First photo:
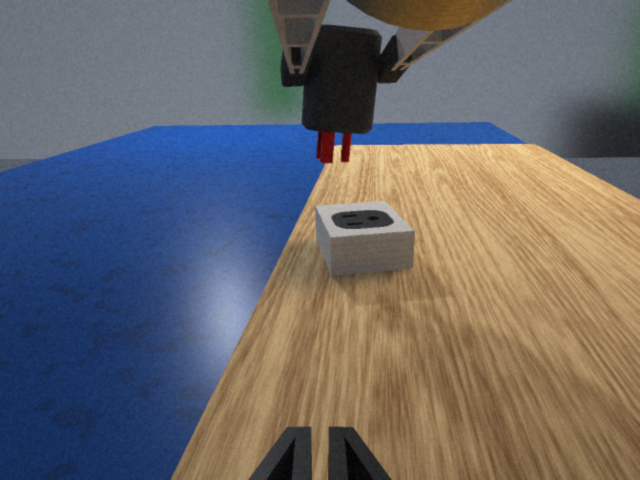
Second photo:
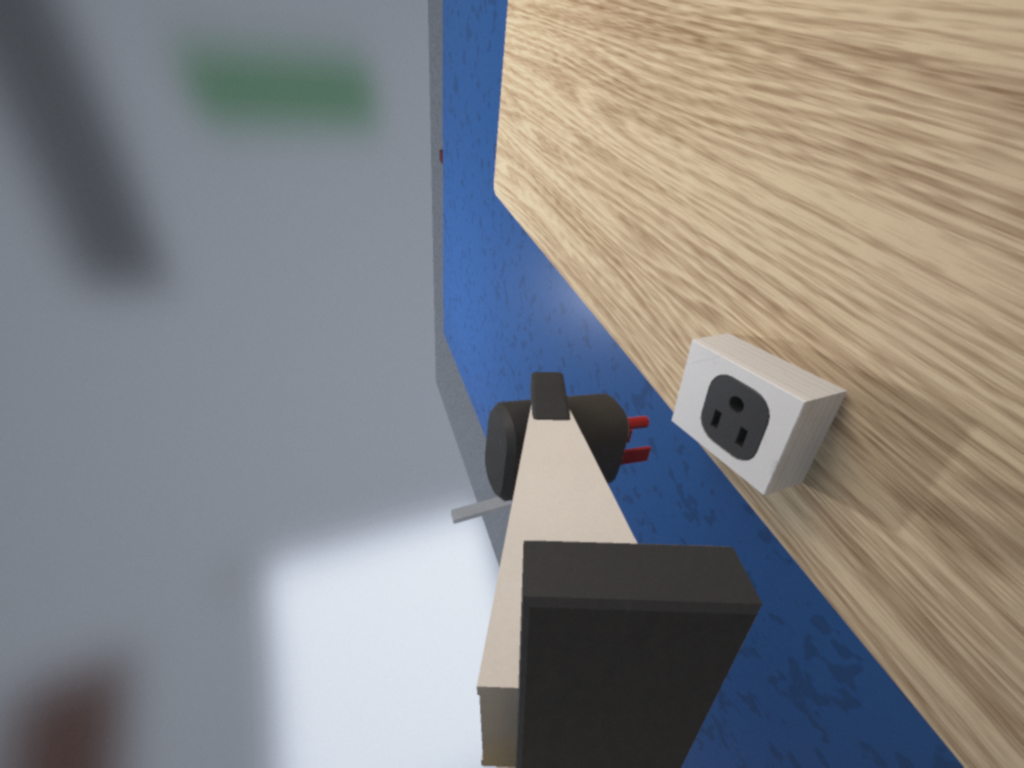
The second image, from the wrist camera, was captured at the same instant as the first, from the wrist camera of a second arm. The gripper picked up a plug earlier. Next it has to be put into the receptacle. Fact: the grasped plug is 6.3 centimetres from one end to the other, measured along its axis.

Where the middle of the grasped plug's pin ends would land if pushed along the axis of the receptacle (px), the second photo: (695, 420)
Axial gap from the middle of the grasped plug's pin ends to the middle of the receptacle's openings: 27.4 mm
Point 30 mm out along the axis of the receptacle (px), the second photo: (668, 433)
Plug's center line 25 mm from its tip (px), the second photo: (589, 440)

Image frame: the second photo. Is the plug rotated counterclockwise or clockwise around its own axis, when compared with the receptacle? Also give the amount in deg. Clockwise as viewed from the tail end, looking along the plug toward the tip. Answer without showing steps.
1° counterclockwise
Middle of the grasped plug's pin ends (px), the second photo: (642, 433)

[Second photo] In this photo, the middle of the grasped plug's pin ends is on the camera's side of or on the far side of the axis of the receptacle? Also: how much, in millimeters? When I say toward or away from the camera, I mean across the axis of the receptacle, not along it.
19.2 mm to the far side
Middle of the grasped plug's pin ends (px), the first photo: (333, 161)
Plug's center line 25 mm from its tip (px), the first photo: (337, 112)
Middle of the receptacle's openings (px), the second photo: (731, 417)
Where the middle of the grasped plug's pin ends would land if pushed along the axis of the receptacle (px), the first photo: (334, 211)
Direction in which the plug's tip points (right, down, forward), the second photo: [0.93, -0.07, 0.35]

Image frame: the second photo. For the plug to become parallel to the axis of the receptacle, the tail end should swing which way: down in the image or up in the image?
Down

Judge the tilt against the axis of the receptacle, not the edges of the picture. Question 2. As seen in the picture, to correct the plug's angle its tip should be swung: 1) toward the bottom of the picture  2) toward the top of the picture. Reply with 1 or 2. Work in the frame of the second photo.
2

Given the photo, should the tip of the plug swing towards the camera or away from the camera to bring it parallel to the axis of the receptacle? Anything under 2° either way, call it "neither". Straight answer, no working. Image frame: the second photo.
Towards

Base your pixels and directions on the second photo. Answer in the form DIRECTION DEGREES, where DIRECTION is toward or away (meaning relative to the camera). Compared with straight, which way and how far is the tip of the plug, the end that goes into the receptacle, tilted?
away 3
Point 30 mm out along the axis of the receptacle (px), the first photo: (362, 161)
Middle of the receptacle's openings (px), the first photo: (361, 218)

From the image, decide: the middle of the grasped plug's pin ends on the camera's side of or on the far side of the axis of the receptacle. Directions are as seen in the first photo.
Far side

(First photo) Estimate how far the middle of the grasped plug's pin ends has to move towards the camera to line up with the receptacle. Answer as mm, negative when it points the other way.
12.8
